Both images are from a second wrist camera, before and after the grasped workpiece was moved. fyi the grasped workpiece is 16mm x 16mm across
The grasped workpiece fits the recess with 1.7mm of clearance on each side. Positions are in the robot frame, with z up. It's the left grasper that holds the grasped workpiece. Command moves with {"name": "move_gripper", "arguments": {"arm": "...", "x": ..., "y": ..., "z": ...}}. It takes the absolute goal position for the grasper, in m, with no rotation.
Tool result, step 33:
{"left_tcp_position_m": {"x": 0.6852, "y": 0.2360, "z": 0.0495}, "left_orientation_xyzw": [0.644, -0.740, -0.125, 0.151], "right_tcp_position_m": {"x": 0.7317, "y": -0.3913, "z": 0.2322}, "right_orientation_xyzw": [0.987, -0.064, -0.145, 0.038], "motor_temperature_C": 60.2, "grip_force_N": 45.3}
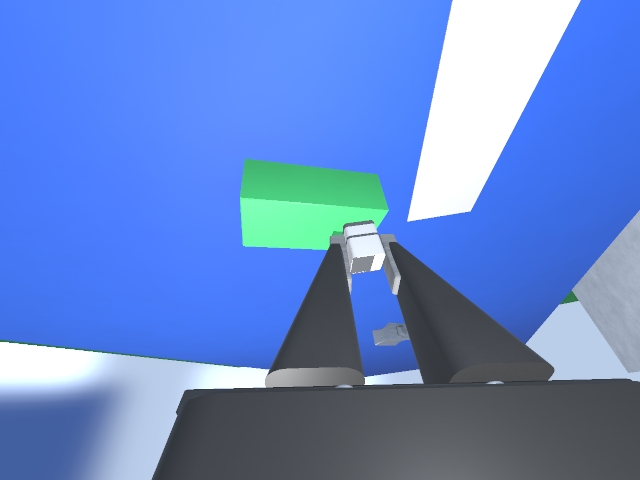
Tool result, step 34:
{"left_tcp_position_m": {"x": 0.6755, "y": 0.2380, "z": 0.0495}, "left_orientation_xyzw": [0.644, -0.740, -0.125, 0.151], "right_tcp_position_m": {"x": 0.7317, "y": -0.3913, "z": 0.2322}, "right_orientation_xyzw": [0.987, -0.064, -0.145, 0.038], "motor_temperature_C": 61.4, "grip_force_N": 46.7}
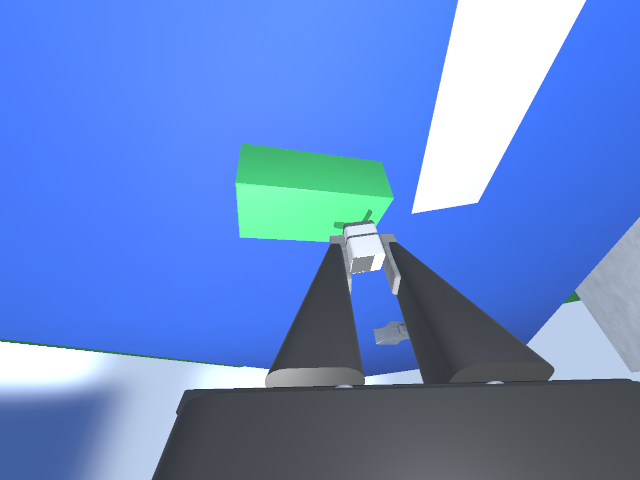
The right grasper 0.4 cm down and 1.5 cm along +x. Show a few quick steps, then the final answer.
Now at {"x": 0.7317, "y": -0.3913, "z": 0.2322}
Move by {"x": 0.0150, "y": 0.0000, "z": -0.0040}
x: 0.7317 + 0.0150 = 0.7467
y: -0.3913 + 0.0000 = -0.3913
z: 0.2322 - 0.0040 = 0.2282
=> {"name": "move_gripper", "arguments": {"arm": "right", "x": 0.7467, "y": -0.3913, "z": 0.2282}}
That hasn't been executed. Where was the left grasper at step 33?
{"x": 0.6852, "y": 0.2360, "z": 0.0495}
